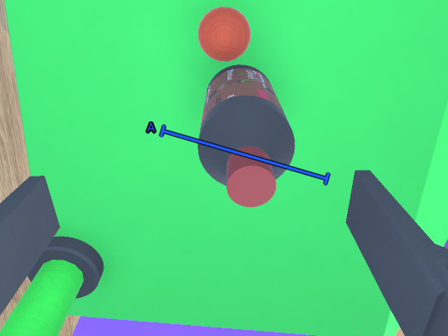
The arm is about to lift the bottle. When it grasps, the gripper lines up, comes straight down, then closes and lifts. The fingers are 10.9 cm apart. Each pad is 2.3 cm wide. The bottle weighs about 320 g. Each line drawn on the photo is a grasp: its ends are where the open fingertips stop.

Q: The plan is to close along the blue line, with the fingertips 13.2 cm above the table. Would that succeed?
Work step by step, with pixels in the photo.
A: Open fingertips: (162, 130) and (326, 178)
Way in: clear.
The fingers overlap it by 2.5 cm from their tips.
Width at the pads: 2.8 cm
Once gripped, the pads press on it head-on.
Weight: about 320 g
Center of mass: (242, 123), 0.5 cm horizontally from the middle of where it's gripped
The pads can hold that.
Answer: Yes
